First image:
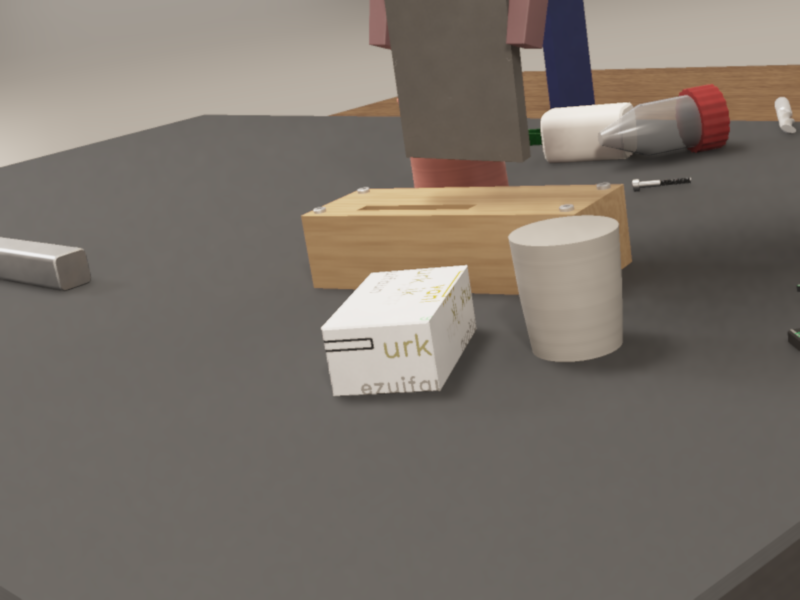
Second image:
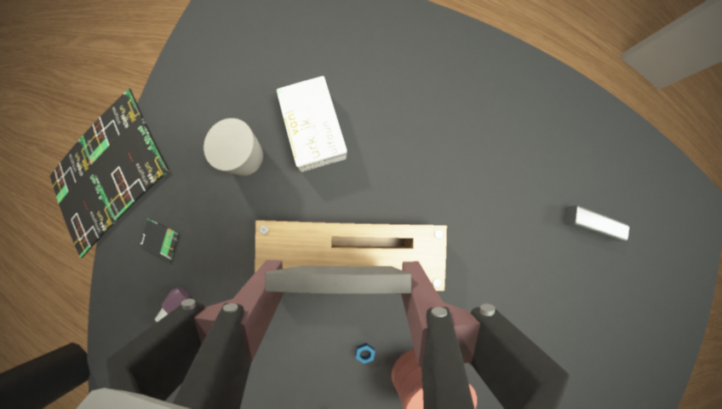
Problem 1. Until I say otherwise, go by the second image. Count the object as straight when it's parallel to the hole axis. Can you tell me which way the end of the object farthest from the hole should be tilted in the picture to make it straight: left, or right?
Right

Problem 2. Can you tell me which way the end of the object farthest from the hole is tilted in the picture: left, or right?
Left

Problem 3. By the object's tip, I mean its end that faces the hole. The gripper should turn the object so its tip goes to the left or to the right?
So the tip goes to the left.

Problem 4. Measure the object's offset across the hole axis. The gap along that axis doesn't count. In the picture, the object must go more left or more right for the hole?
More right

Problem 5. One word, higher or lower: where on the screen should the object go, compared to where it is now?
higher

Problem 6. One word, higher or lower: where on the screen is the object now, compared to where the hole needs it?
lower

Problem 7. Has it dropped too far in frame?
Yes

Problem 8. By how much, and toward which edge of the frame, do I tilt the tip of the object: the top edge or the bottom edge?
5° toward the top edge

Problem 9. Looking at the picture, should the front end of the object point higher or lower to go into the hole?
higher

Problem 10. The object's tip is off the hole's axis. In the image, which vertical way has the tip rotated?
Down
